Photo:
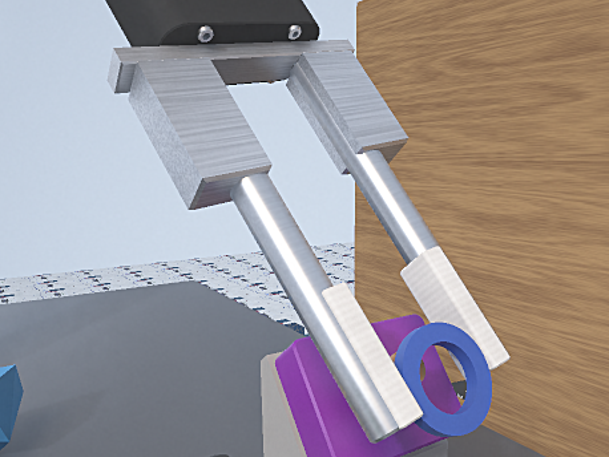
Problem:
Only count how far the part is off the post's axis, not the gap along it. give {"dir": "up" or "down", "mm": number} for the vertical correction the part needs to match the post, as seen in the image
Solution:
{"dir": "up", "mm": 7.8}
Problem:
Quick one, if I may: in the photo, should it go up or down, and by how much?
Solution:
Up, 7.8 mm
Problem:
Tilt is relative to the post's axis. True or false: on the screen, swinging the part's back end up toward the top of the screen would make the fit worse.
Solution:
False
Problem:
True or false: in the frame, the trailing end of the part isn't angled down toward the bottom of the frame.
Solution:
False
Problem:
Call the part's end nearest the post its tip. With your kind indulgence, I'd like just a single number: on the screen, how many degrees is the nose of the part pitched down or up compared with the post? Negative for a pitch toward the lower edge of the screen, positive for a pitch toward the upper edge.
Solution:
+8°
